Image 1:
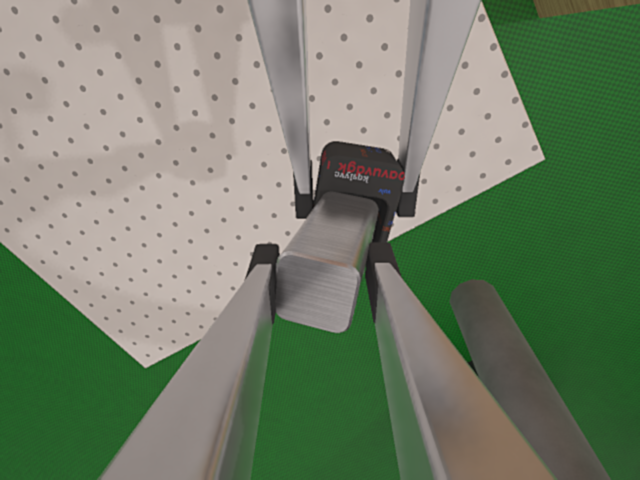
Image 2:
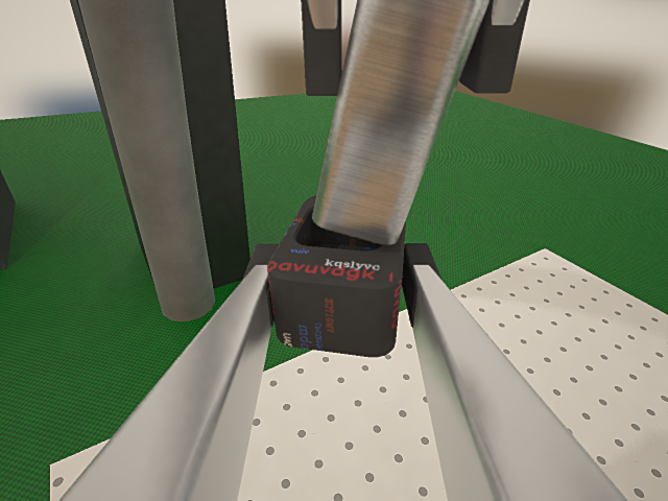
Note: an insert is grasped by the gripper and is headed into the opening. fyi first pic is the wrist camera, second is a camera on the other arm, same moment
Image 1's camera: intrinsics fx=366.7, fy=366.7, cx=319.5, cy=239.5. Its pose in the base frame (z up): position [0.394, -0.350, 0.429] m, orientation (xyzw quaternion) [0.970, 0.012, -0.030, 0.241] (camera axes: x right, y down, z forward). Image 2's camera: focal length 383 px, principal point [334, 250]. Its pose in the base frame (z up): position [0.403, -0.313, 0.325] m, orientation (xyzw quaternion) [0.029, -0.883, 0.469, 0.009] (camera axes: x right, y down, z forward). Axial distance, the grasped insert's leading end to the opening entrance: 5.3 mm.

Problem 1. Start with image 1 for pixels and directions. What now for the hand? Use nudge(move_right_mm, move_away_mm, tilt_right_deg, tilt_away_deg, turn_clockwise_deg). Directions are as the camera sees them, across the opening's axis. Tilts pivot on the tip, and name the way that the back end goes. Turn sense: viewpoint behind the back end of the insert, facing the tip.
nudge(4.6, 3.9, 12, 6, 2)
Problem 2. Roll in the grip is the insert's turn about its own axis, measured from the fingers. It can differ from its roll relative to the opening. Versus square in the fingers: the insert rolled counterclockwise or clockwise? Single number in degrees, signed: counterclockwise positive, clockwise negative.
-8
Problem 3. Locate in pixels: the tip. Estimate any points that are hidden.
[346, 221]
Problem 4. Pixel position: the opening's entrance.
[355, 222]
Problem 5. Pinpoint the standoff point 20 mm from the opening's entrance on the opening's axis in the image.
[359, 241]
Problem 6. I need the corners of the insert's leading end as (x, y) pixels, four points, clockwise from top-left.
[324, 191], [378, 202], [367, 250], [317, 239]
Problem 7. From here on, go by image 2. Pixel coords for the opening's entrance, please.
[342, 225]
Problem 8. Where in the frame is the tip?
[357, 216]
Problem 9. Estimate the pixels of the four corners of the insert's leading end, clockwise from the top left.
[326, 188], [396, 207], [394, 248], [311, 225]
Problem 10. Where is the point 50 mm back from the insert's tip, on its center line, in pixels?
[403, 57]
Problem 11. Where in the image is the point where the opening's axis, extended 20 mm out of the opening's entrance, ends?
[342, 171]
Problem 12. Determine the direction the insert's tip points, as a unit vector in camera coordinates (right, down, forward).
[-0.21, 0.78, 0.59]
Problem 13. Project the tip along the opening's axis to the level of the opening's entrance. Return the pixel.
[357, 229]
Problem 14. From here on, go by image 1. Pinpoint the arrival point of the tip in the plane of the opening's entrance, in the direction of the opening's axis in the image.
[345, 217]
